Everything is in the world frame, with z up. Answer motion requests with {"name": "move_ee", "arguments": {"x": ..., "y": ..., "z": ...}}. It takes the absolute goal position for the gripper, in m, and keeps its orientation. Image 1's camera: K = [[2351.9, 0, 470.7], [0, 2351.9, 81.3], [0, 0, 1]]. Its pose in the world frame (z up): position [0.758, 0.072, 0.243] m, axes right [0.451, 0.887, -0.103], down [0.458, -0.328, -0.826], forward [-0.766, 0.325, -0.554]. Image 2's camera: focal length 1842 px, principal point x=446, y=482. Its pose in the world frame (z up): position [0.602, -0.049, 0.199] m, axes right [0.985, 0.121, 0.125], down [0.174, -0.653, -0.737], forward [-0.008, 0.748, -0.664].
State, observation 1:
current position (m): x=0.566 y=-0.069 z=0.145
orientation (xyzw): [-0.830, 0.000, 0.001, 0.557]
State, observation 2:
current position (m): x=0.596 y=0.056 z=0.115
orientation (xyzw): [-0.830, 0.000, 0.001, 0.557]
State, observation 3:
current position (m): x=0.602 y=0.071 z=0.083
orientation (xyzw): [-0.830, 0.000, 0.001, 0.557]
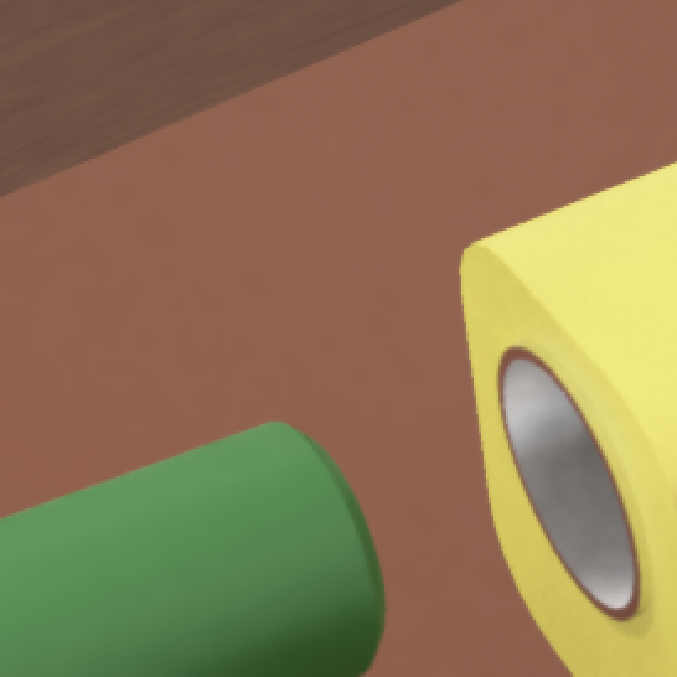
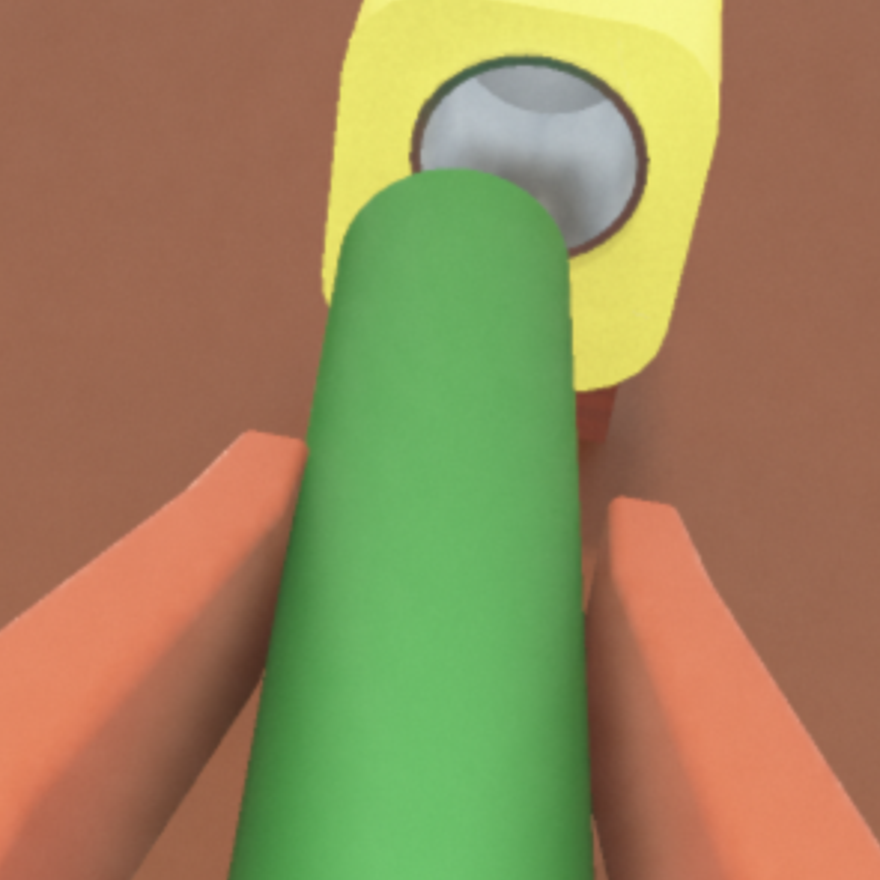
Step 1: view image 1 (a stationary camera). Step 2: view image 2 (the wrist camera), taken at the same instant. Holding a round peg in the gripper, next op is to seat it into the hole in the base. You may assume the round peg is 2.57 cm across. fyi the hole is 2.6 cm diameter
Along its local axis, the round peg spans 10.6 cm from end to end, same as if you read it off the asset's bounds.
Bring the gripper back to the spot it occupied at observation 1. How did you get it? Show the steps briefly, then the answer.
Now at x=0.602 y=0.071 z=0.083
Move by x=-0.036 y=-0.140 z=0.062
x: 0.602 - 0.036 = 0.566
y: 0.071 - 0.140 = -0.069
z: 0.083 + 0.062 = 0.145
=> {"name": "move_ee", "arguments": {"x": 0.566, "y": -0.069, "z": 0.145}}

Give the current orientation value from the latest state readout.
[-0.830, 0.000, 0.001, 0.557]
